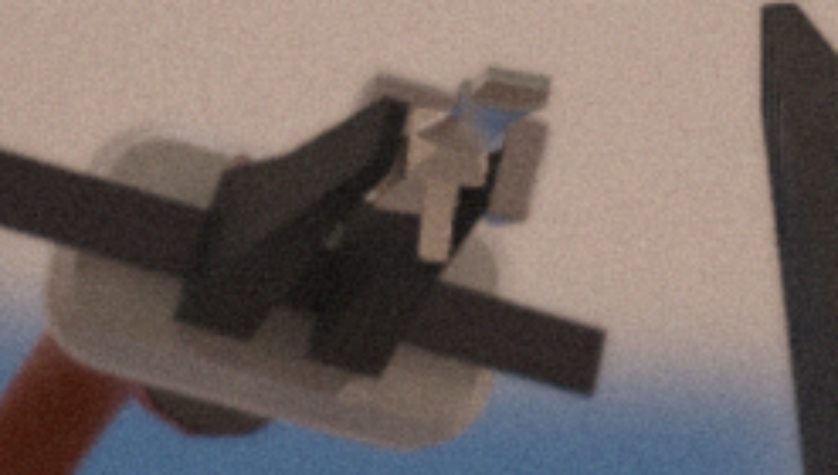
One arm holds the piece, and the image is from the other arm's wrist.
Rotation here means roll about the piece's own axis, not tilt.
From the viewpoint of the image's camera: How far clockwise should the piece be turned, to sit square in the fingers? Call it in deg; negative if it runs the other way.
8
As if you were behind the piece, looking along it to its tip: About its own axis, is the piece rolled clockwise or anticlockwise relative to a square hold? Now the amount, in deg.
8° clockwise
